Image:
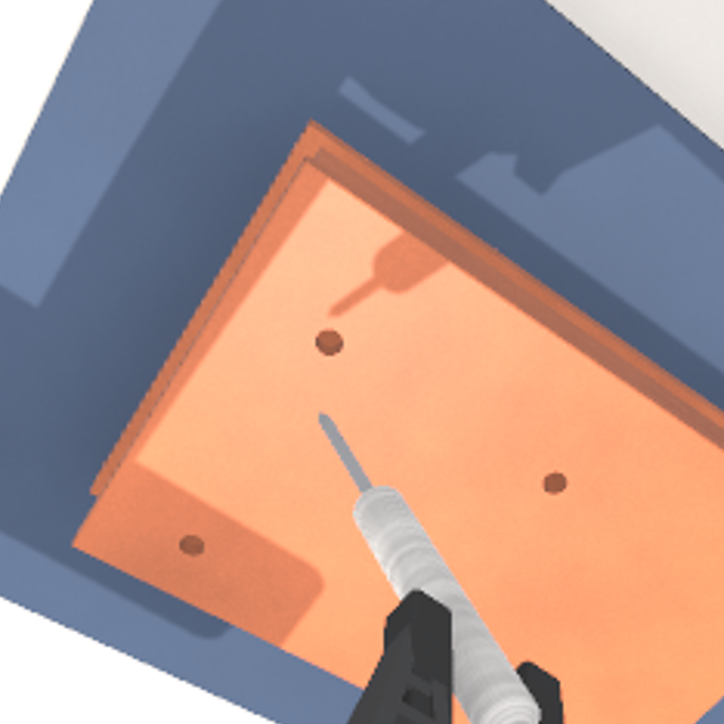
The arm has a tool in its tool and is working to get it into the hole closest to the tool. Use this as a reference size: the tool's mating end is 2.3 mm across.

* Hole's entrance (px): [329, 342]
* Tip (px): [320, 412]
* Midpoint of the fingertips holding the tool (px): [474, 650]
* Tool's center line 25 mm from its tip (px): [363, 483]
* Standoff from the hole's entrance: 25.5 mm
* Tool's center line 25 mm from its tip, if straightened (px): [315, 488]
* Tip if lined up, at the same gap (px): [325, 406]
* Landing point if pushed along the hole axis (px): [324, 348]
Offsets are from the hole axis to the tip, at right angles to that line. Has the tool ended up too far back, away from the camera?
Yes
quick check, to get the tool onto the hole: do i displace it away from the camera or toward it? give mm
toward the camera, 1.3 mm
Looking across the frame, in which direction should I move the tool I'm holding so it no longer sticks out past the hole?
To the right.
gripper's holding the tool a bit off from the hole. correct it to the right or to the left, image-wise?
to the right
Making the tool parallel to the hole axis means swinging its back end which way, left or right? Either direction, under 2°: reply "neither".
Left
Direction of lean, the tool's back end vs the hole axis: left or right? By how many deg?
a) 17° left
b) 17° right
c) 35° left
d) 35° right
b
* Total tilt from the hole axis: 17°
